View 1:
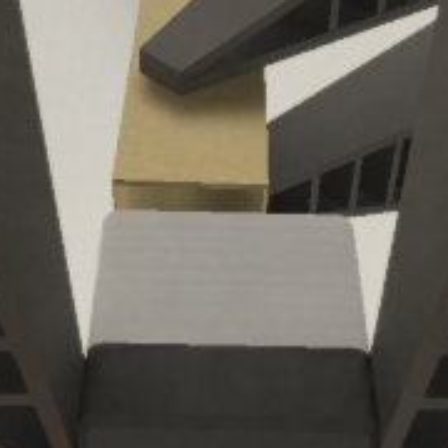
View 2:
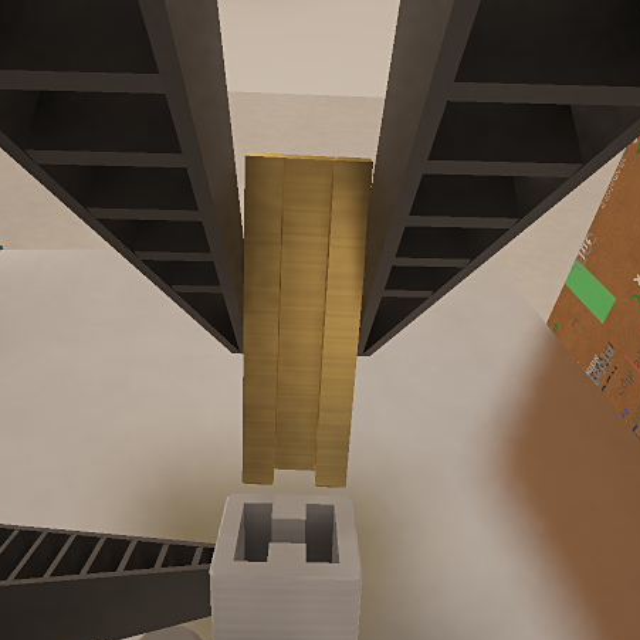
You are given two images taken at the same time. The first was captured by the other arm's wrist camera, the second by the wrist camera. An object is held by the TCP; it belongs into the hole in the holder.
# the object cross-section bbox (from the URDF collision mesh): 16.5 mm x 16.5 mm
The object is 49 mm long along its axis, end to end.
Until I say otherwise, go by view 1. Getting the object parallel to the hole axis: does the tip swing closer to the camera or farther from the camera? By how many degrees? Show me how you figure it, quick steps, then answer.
Tip at (189, 251)
30 mm back along its center line: (198, 116)
If it were straight, that would be at (194, 111)
The difference has a component of 5.4 px farther from the camera
At about 7.34 px/mm, that's 5.4 / 7.34 = 0.7 mm
Its tail end leans asin(0.7 / 30) = 1° that way, so its tip points closer to the camera
Answer: 1 deg farther
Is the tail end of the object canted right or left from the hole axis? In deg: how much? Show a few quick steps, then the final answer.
Tip at (189, 251)
30 mm back along its center line: (198, 116)
If it were straight, that would be at (194, 111)
The difference has a component of 3.2 px right
At about 7.67 px/mm, that's 3.2 / 7.67 = 0.4 mm
Its tail end leans asin(0.4 / 30) = 1° that way, so its tip points left
Answer: 1 deg right
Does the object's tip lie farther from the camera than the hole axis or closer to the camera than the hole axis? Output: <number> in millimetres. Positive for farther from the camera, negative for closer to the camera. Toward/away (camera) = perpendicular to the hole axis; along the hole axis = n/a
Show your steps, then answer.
View 1: tip at (189, 251), hole at (225, 311)
View 2: tip at (294, 461), hole at (287, 530)
Let g be the gap along the axis, d the offset away from view 1's camera, and s the offset to the right in view 1
s ≈ -3.9 mm
In view 1 it looks 6.5 mm out along the axis: 0.63 g - 0.78 d - 0.02 s = 6.5
In view 2 it looks 1.0 mm across the axis (right is positive): 1.0 d - 0.02 s = 1.0
Solving: g = 11.3 mm, d = 0.9 mm
Answer: 0.9
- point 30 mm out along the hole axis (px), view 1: (225, 153)
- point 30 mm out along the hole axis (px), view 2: (290, 367)
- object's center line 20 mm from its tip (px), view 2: (299, 352)
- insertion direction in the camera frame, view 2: [-0.02, 0.94, 0.35]
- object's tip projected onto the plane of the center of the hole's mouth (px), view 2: (293, 517)
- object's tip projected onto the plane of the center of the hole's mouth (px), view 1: (187, 318)
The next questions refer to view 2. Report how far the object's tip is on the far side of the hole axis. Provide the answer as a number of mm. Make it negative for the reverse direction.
3.9
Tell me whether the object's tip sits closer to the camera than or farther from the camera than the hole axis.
farther
